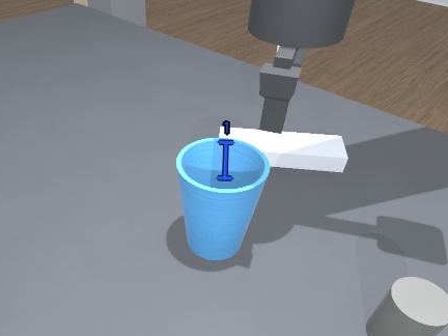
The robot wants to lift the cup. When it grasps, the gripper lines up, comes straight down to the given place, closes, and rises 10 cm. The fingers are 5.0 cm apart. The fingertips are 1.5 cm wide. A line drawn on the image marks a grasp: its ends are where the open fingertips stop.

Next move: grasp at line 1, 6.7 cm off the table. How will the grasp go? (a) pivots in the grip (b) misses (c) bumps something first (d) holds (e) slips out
d
